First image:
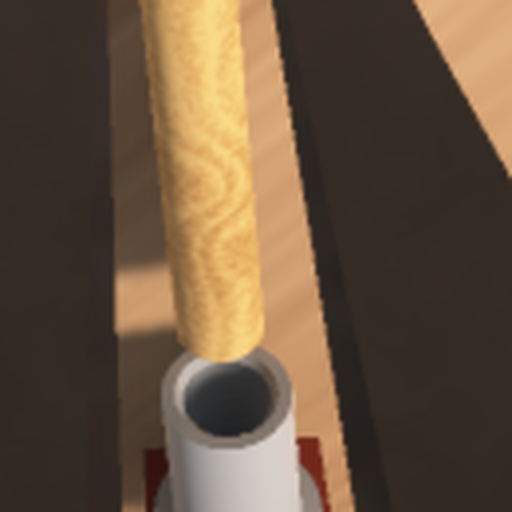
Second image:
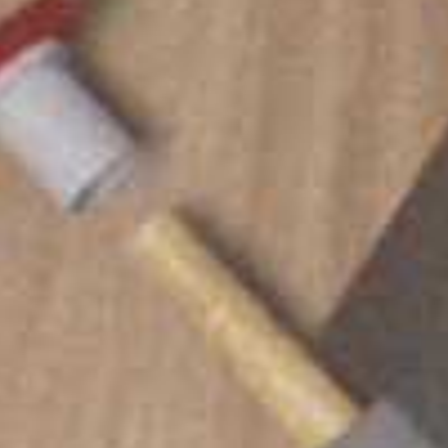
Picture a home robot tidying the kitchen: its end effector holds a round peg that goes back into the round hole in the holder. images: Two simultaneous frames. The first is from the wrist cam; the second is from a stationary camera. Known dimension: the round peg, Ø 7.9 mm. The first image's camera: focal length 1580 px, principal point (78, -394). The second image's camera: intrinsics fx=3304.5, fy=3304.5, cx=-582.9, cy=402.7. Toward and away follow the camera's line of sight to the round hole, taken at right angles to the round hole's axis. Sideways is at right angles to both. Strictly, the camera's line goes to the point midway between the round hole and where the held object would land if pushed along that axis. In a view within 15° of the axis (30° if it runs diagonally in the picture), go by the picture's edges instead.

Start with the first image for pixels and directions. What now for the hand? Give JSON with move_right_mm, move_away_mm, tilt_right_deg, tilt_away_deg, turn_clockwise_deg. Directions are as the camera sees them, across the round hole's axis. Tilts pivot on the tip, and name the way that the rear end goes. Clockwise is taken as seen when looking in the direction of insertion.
{"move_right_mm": 0.0, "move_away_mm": 0.0, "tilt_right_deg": 0, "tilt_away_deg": 0, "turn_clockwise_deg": 0}
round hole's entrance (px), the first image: (226, 392)
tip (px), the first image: (219, 325)
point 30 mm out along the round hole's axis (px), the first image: (201, 134)
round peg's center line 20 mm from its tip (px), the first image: (203, 151)
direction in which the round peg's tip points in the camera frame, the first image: [0.11, 0.92, 0.38]
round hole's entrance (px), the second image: (104, 182)
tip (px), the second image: (148, 230)
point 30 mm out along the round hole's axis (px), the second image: (268, 359)
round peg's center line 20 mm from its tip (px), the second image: (258, 348)
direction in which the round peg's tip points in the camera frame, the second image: [-0.60, -0.74, 0.31]
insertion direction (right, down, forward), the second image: [-0.60, -0.74, 0.31]
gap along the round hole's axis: 8.2 mm
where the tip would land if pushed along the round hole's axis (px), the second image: (104, 181)
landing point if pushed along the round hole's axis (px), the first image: (226, 392)
